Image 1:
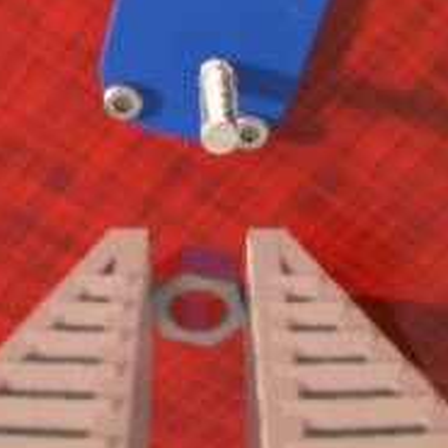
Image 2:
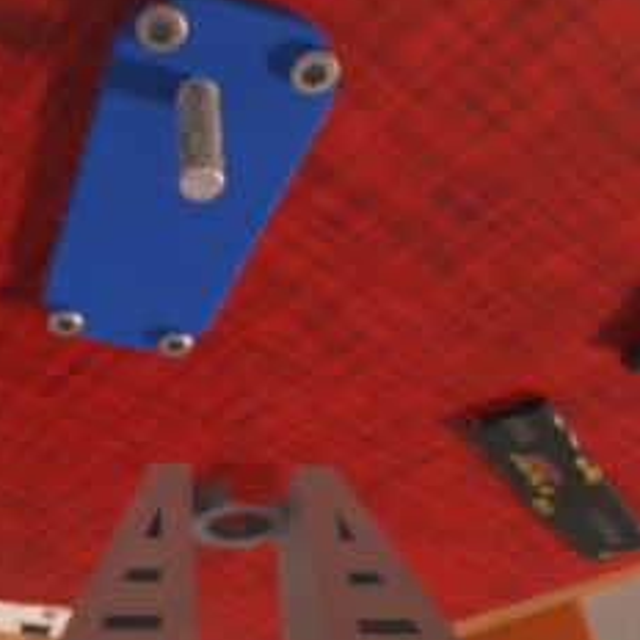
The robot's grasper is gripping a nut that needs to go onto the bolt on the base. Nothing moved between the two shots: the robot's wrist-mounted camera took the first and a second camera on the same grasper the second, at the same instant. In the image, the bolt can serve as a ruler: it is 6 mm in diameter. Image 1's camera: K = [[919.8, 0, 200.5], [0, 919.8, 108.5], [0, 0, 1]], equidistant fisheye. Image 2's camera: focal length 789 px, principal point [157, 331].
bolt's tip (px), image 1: [220, 138]
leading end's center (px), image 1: [199, 279]
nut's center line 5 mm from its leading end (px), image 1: [197, 310]
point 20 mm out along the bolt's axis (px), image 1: [222, 221]
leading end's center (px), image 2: [235, 481]
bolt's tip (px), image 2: [200, 184]
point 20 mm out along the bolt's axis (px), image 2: [205, 299]
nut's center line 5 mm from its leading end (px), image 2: [239, 525]
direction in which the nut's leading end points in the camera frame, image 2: [-0.02, -0.77, 0.63]
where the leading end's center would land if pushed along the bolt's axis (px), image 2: [219, 225]
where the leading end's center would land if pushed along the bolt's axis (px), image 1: [199, 97]
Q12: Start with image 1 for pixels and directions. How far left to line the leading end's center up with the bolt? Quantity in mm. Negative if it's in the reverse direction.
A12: -3
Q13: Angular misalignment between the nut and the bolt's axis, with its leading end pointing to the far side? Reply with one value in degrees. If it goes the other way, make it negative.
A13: 0
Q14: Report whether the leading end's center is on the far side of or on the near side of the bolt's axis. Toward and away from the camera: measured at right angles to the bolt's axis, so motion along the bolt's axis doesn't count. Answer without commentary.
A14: near side
